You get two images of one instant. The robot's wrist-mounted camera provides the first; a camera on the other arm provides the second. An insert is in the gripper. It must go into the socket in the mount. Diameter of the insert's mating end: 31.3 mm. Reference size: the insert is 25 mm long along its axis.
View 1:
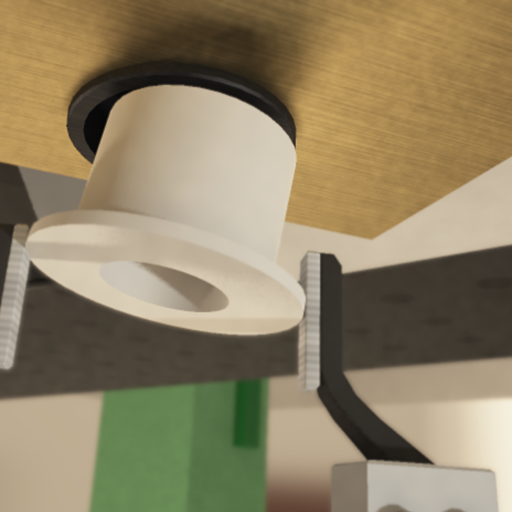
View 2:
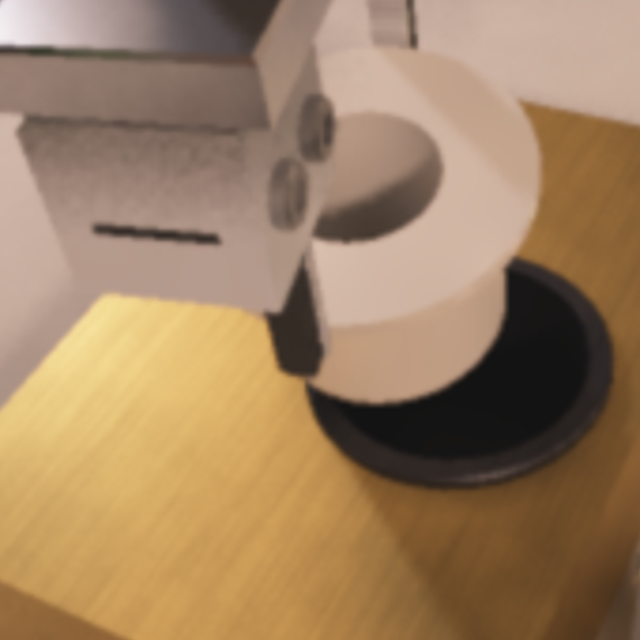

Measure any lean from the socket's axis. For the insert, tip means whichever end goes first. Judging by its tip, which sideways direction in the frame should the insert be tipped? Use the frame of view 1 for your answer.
Left

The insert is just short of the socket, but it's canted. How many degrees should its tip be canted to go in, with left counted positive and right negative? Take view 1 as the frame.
+9°

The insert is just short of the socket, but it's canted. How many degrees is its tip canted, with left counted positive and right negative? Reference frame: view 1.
-9°

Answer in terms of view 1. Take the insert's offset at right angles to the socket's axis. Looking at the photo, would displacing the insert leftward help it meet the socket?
Yes

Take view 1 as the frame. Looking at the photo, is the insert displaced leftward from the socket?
No

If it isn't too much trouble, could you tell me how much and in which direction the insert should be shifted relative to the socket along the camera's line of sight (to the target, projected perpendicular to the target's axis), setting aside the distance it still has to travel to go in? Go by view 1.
10 mm away from the camera

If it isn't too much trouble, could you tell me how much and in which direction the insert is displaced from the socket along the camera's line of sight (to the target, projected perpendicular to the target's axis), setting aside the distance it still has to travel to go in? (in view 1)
10 mm toward the camera

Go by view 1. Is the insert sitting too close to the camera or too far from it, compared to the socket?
Too close
